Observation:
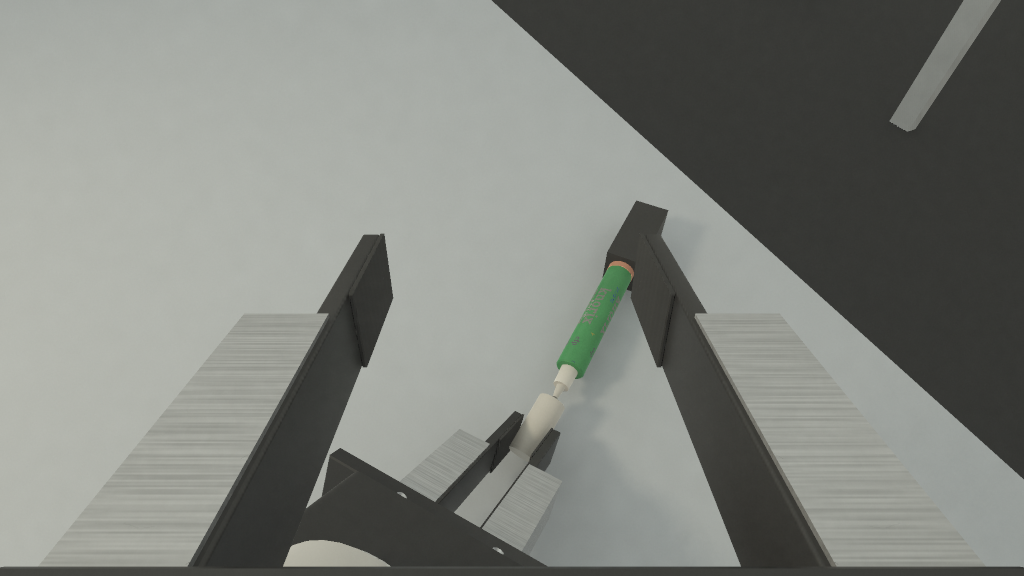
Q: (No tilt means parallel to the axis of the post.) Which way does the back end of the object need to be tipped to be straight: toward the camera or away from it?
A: The back end needs to be tipped toward the camera.

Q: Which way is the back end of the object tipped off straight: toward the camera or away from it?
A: The back end is tipped away from the camera.

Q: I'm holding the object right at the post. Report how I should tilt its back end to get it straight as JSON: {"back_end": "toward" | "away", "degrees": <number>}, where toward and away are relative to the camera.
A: {"back_end": "toward", "degrees": 8.2}

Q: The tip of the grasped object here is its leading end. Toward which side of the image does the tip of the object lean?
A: Right
